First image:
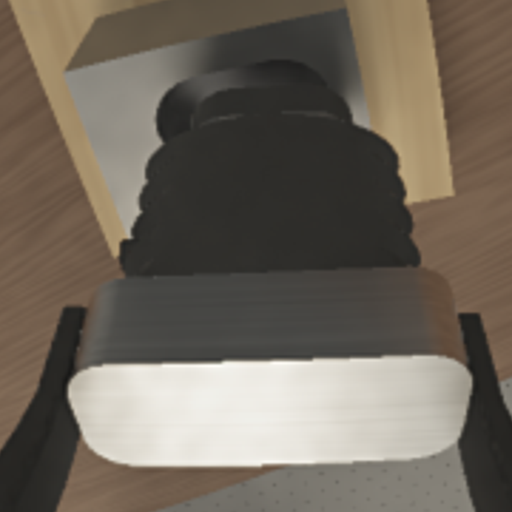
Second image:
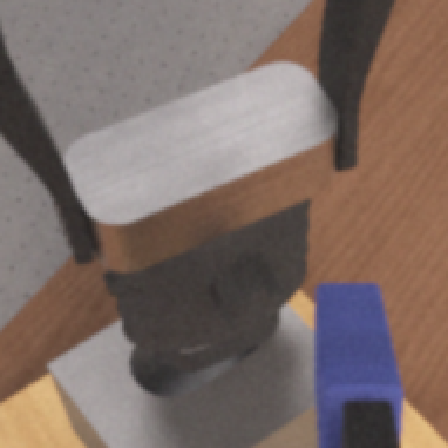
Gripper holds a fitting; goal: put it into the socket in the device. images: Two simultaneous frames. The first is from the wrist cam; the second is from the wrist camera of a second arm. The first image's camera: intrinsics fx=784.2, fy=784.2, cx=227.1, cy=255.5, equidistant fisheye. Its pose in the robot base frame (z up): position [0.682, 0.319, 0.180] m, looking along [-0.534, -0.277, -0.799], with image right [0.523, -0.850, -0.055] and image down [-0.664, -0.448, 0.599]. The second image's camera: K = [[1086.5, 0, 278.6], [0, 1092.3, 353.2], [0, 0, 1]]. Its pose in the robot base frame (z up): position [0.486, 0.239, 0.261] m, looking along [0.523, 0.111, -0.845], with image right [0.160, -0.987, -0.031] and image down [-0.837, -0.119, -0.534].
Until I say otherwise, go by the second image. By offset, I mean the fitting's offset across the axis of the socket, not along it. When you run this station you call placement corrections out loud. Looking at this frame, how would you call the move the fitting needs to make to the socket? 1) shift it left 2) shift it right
1
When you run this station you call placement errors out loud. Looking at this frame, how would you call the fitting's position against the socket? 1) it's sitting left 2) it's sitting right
2
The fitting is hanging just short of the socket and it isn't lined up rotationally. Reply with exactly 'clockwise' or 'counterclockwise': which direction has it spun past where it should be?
clockwise
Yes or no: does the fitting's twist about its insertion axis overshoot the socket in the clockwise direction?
Yes
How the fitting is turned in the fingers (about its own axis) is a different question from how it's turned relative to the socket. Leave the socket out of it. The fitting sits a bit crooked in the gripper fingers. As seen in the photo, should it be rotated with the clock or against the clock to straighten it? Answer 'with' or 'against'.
with
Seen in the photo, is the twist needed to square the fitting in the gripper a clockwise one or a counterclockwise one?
It's a clockwise twist.
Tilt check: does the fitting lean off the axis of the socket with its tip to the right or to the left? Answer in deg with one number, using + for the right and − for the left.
-1
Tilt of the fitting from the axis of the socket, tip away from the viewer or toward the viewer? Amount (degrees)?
Away, 4°
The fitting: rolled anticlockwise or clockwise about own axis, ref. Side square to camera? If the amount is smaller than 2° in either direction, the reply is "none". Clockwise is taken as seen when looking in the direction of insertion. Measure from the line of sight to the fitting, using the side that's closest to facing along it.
Anticlockwise
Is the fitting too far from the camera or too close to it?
Too far from the camera, by 1.2 mm.
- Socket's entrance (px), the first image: (243, 115)
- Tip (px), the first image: (271, 120)
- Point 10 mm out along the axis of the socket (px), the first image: (241, 139)
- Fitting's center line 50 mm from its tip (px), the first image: (271, 304)
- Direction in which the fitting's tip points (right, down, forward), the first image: [0.05, -0.66, 0.75]
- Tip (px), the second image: (219, 331)
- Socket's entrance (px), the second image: (198, 343)
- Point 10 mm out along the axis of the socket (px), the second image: (194, 320)
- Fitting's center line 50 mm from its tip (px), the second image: (208, 205)
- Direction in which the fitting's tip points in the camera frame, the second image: [-0.01, 0.48, 0.88]
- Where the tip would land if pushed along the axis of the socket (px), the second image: (219, 335)
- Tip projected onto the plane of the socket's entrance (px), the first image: (272, 116)
